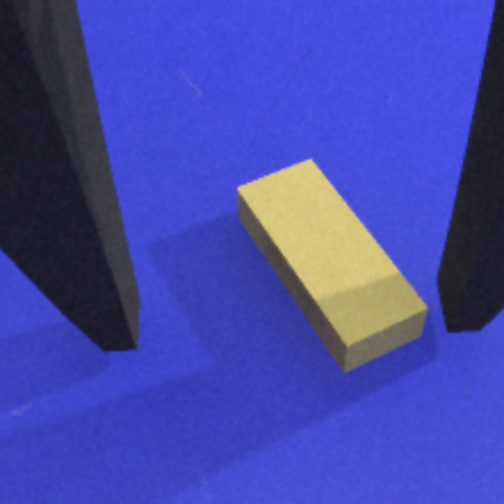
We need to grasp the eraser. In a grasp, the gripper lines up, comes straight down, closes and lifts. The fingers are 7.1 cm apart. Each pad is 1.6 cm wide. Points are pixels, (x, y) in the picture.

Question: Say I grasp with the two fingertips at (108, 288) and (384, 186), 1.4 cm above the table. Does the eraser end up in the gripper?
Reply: No
